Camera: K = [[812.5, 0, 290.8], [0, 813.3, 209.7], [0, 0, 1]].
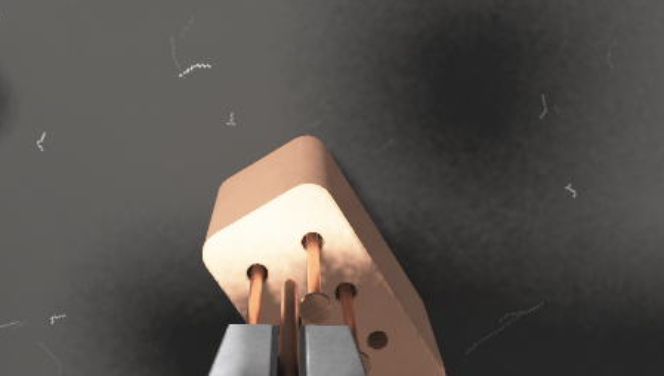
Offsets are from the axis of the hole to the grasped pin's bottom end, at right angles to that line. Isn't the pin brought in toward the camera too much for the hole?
Yes
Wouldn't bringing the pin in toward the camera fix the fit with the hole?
No
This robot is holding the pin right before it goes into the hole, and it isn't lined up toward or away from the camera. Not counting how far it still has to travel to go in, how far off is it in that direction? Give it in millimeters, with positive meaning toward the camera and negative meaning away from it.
+36 mm
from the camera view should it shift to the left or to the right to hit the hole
to the right
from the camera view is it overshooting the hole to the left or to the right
to the left
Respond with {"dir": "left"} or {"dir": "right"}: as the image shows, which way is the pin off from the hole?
{"dir": "left"}
